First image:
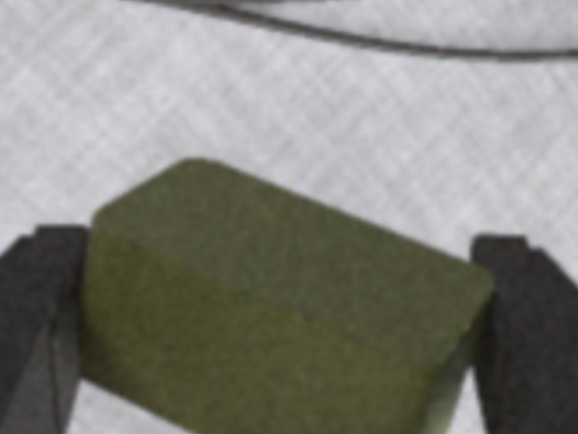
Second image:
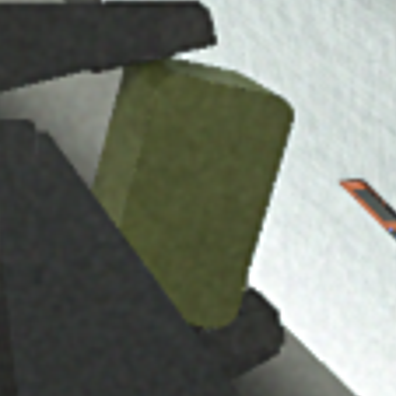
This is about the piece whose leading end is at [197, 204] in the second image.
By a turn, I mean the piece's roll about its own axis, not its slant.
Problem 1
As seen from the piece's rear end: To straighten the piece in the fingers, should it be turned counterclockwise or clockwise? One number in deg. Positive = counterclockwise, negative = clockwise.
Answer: -26

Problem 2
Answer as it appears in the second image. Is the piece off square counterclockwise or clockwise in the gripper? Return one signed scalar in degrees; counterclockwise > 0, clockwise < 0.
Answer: -26

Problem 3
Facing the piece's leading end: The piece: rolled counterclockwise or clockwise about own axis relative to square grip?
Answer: Clockwise
